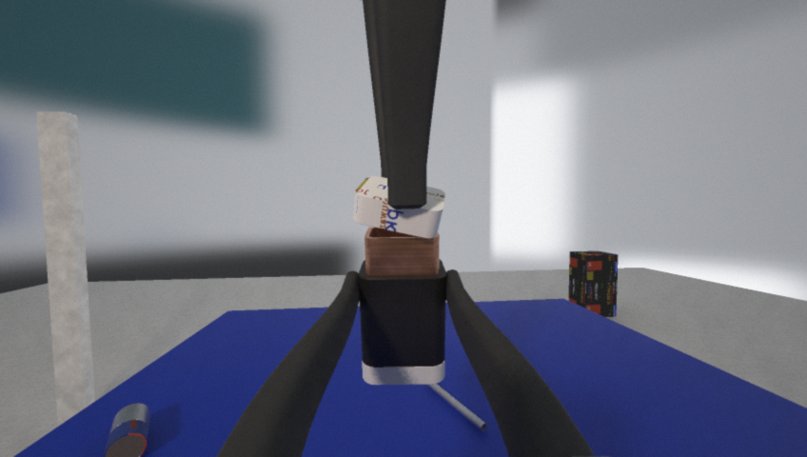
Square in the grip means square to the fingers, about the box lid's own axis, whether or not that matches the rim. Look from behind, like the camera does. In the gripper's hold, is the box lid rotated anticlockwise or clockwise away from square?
It's rotated clockwise by 15 degrees.
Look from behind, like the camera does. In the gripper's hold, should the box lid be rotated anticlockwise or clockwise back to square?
It should be rotated anticlockwise by 15 degrees.
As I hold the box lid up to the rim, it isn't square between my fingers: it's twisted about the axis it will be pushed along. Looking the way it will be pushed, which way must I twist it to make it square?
Counterclockwise
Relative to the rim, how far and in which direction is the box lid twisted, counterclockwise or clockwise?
It's twisted 9° clockwise.
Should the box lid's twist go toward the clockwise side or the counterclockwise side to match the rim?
counterclockwise
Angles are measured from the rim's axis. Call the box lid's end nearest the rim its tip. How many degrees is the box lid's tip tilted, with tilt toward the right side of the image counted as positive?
-9°
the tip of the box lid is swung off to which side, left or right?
left
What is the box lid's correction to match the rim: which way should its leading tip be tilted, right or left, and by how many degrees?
Right, 9 degrees
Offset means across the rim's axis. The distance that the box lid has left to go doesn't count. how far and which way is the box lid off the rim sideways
1.8 mm left
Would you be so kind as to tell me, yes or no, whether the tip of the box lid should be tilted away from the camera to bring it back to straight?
No
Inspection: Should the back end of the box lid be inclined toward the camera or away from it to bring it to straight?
The back end should be inclined 16° away from the camera.
